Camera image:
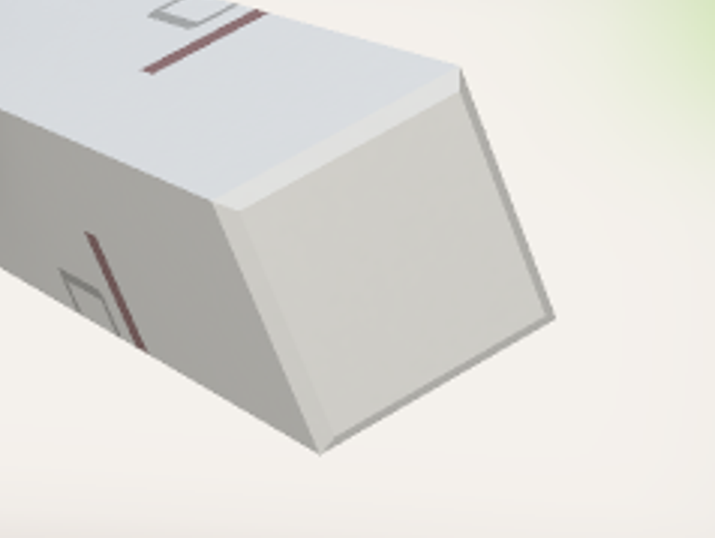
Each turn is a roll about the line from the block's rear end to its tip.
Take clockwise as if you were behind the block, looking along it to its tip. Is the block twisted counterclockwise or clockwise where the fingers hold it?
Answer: clockwise
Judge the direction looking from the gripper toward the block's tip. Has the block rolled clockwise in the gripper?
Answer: yes
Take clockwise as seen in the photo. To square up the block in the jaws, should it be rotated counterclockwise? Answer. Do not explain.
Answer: no
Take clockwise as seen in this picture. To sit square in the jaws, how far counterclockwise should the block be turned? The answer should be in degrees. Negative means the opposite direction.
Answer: -30
